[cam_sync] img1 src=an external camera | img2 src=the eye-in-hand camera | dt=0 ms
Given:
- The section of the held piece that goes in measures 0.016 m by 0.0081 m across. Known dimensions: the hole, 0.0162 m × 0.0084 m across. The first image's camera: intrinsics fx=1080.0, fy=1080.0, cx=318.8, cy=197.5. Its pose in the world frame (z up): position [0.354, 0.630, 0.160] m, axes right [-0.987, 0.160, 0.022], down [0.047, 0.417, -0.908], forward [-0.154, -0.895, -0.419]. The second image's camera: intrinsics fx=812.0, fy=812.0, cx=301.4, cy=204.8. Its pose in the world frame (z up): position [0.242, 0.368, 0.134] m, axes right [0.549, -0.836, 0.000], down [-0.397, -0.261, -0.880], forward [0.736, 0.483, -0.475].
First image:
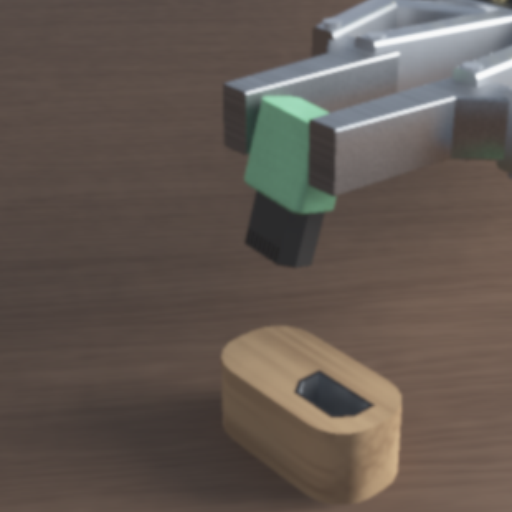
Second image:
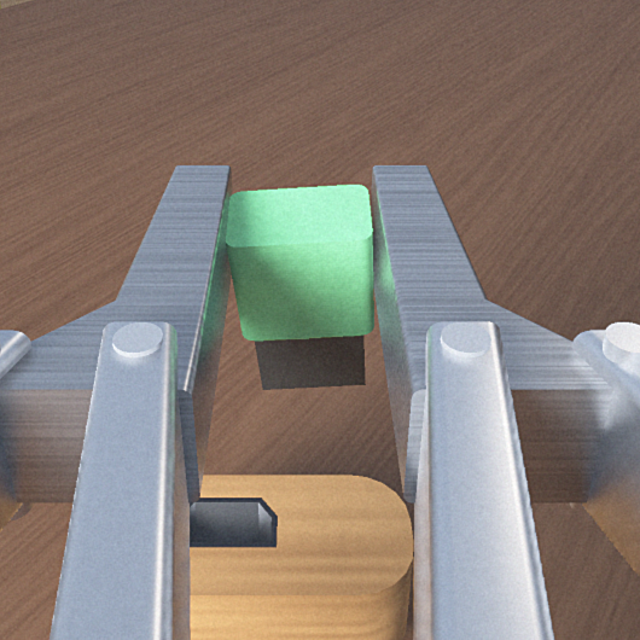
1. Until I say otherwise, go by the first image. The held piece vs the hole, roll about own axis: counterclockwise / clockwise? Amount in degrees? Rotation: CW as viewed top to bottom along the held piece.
0°
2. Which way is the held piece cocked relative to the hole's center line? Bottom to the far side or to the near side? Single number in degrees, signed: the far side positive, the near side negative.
-5
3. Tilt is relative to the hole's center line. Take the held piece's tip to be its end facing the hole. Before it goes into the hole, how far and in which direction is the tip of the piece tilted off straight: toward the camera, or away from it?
5° toward the camera
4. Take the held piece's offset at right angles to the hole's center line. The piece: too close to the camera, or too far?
Too far
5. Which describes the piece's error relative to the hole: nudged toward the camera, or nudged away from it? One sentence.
It's nudged away from the camera.
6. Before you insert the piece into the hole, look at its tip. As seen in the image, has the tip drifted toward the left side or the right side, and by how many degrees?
The left side, 12 degrees
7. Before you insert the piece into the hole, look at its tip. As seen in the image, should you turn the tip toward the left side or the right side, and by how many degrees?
The right side, 12 degrees
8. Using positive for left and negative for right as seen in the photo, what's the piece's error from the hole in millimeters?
+12.9 mm
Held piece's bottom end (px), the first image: (273, 252)
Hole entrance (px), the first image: (329, 395)
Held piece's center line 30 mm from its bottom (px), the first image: (305, 123)
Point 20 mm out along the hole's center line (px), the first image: (332, 318)
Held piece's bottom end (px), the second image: (313, 367)
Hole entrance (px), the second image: (224, 521)
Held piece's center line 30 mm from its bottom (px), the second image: (299, 228)
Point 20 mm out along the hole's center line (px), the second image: (218, 435)
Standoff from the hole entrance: 31.1 mm
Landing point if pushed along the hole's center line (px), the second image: (312, 505)
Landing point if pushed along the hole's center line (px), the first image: (273, 372)
